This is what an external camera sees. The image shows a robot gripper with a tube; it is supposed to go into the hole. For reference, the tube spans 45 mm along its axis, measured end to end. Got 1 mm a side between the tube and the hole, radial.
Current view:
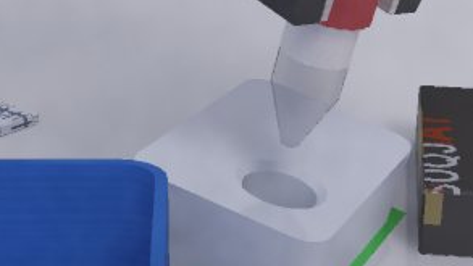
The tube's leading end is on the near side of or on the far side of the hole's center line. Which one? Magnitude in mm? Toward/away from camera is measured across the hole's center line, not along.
0.3 mm to the far side
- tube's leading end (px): [289, 143]
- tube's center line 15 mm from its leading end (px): [306, 82]
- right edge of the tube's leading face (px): [297, 146]
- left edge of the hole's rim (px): [244, 173]
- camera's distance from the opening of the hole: 27.4 cm
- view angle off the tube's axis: 64 deg
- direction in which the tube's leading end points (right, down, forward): [-0.28, 0.84, 0.46]
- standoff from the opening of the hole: 9.9 mm
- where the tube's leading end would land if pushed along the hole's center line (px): [278, 182]
